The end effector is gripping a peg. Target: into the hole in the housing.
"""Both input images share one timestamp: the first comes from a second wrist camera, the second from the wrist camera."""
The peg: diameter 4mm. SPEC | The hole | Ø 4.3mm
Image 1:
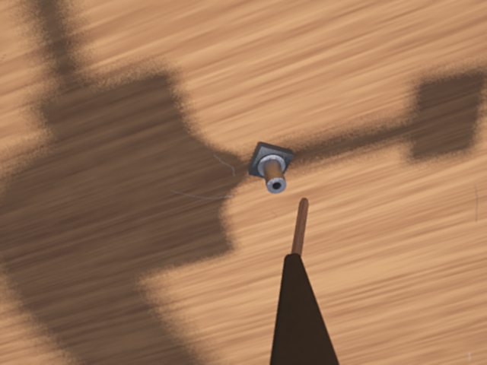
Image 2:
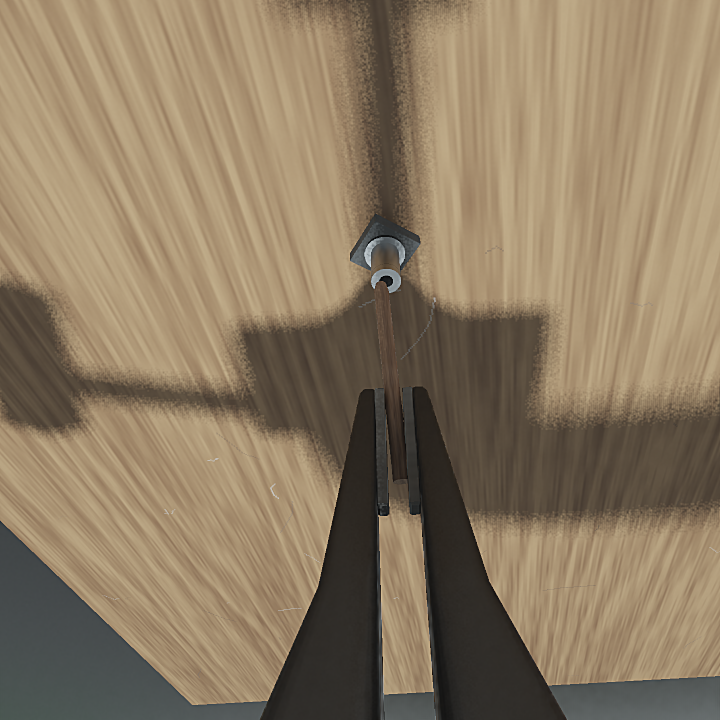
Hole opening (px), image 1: (276, 185)
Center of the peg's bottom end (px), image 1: (304, 199)
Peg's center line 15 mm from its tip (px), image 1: (300, 227)
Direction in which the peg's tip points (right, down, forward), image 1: [0.21, -0.68, 0.70]
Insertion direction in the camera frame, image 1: [-0.10, -0.60, 0.79]
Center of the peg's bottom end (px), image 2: (380, 284)
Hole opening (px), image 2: (386, 281)
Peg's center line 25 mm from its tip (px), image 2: (389, 363)
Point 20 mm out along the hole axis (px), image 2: (388, 322)
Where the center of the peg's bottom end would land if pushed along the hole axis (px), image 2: (379, 254)
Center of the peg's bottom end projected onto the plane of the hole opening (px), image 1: (297, 178)
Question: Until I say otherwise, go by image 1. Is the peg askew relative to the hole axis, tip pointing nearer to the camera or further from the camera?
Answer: Nearer
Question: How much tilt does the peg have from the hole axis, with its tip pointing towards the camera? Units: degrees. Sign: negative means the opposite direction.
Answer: 2
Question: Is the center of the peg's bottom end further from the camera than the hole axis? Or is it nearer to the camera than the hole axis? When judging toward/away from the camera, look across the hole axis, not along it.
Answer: Nearer
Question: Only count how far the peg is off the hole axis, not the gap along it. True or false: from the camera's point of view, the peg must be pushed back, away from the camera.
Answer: True
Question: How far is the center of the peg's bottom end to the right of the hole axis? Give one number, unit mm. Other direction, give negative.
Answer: 9.8
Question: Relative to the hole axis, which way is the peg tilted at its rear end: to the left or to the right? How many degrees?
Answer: 19 degrees left
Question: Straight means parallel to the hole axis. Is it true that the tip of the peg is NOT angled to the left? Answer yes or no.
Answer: yes
